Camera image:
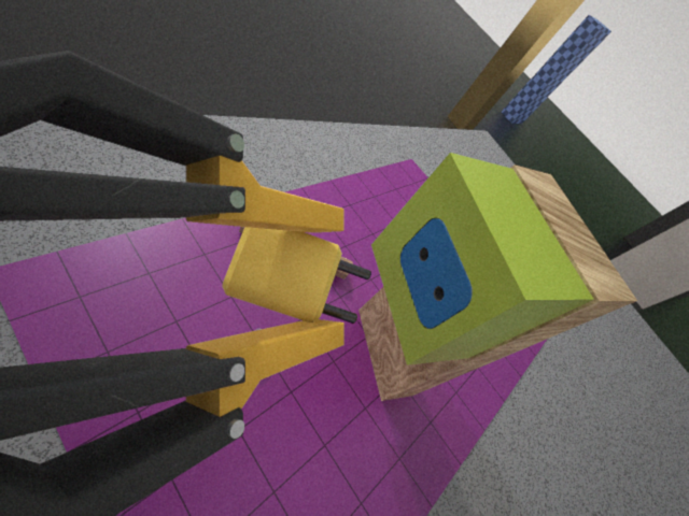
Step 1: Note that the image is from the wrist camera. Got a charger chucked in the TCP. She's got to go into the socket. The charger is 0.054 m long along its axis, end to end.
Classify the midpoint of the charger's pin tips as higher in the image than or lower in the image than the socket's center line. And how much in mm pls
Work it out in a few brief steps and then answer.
Tip at [362, 297], socket at [431, 273]
Gap along the axis ≈ 25.5 mm
Pushed straight in, it lands at [411, 297]
Its miss has a component of 24.1 px down in the image
Scale that way ≈ 2.3 px/mm
Offset = 24.1 / 2.3 = 10.5 mm
So: 10.5 mm lower
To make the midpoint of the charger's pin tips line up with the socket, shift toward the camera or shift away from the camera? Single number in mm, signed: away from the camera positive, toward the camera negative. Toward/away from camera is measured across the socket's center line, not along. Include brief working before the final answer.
Tip at [362, 297], socket at [431, 273]
Gap along the axis ≈ 25.5 mm
Pushed straight in, it lands at [411, 297]
Its miss has a component of 19.5 px away from the camera
Scale that way ≈ 1.52 px/mm
Offset = 19.5 / 1.52 = 12.8 mm
So: -12.8
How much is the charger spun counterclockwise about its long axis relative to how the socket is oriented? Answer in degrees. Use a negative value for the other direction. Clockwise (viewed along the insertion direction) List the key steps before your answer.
Across its tip, its midline runs from [354, 324] to [371, 271]
Matched to the socket, that would run from [358, 321] to [366, 275]
So it's rolled about 30° clockwise
So: -30
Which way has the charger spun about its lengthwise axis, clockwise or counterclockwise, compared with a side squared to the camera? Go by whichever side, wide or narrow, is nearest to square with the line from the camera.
Counterclockwise
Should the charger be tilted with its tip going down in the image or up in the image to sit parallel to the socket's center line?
Up
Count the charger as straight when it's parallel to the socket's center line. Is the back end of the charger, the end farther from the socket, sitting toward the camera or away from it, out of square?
Away from it
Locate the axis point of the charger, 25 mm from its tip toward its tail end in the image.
[306, 277]
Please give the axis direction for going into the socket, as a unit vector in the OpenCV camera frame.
[0.88, 0.05, 0.47]
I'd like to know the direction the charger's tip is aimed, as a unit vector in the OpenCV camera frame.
[0.92, 0.34, 0.17]
